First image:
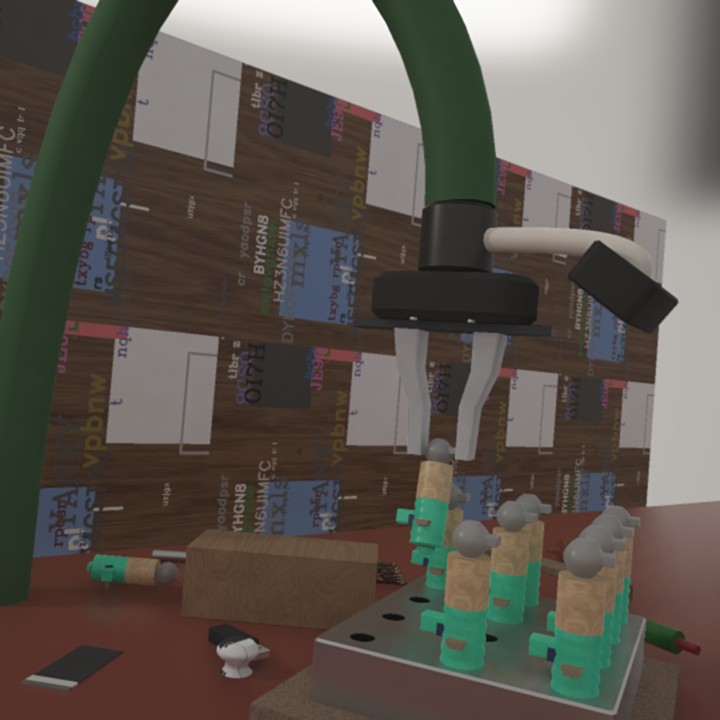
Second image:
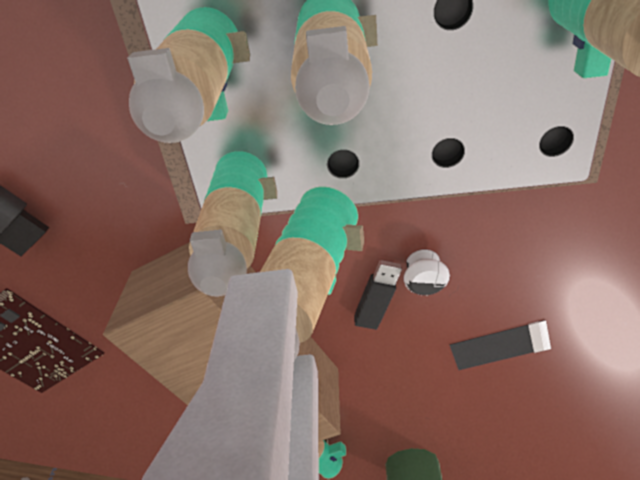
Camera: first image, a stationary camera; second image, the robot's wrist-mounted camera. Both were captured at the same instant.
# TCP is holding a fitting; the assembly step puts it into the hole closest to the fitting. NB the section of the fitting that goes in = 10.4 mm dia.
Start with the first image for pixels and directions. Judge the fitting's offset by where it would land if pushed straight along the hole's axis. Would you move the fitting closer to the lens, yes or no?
Yes

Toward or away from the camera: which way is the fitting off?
Away from the camera

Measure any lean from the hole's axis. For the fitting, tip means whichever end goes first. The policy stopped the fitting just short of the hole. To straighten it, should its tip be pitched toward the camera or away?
Its tip should be pitched away from the camera.

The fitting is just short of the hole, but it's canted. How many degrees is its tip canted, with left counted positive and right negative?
+3.4°

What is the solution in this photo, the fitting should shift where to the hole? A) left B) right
A
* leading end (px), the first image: (425, 554)
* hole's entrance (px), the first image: (419, 599)
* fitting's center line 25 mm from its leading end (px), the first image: (431, 510)
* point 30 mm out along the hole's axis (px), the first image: (423, 546)
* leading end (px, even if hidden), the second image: (332, 202)
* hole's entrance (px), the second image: (343, 164)
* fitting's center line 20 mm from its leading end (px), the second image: (314, 241)
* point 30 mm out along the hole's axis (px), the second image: (346, 209)
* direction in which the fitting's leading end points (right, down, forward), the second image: [0.30, -0.63, 0.72]
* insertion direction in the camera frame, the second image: [0.00, -0.60, 0.80]
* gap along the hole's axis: 24.7 mm
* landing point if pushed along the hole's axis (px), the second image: (331, 166)
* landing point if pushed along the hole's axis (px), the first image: (421, 597)

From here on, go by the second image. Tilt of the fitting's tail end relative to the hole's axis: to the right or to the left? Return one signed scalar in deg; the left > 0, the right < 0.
17.4

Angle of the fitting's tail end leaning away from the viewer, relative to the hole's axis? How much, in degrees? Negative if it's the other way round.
3.4

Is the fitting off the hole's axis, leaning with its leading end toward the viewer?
yes
